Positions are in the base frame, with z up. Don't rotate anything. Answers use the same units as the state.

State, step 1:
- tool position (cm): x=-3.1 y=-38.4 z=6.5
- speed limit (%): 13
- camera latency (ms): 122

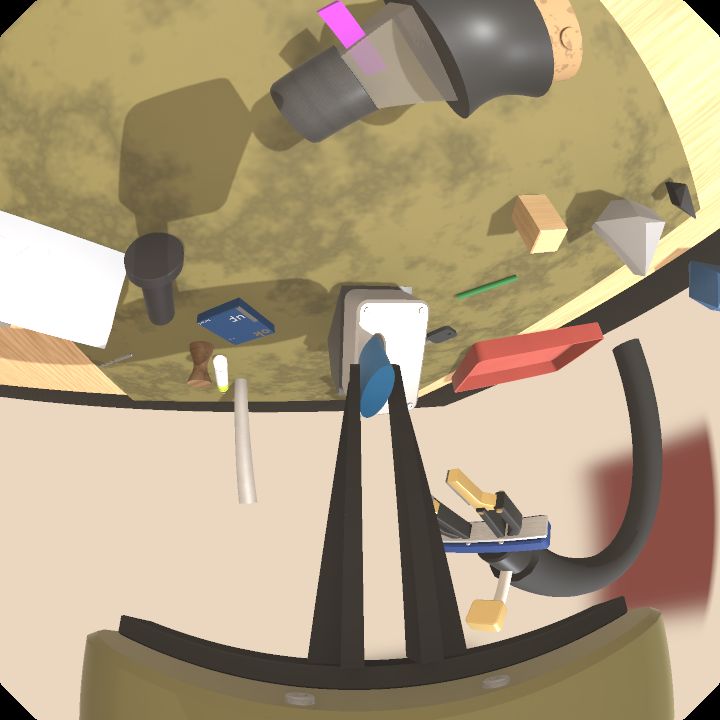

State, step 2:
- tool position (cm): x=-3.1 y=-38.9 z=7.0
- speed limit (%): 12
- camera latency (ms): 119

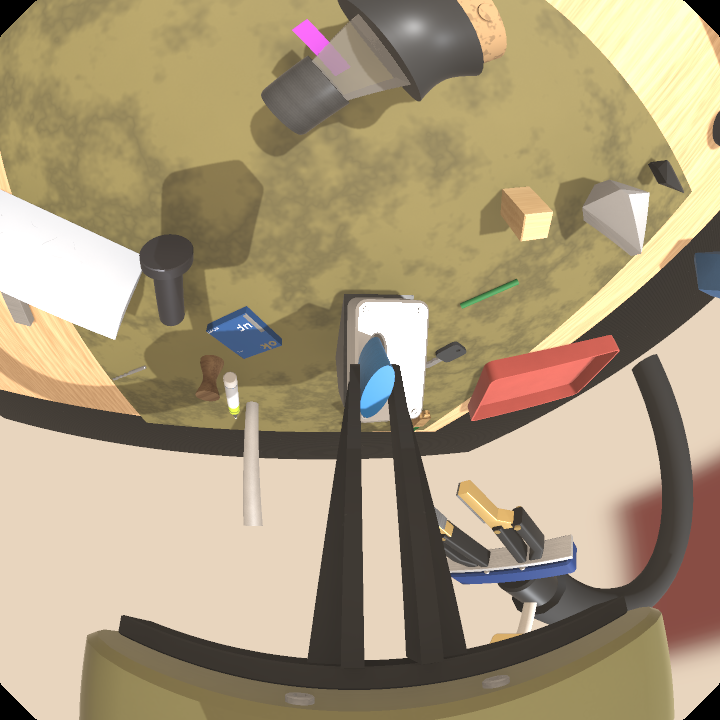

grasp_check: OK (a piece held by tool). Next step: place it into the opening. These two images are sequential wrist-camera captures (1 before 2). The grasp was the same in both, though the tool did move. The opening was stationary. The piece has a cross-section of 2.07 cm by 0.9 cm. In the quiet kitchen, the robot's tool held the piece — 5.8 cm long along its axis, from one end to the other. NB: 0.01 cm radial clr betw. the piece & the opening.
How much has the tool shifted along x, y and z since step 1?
x=0.0 y=-0.5 z=0.5
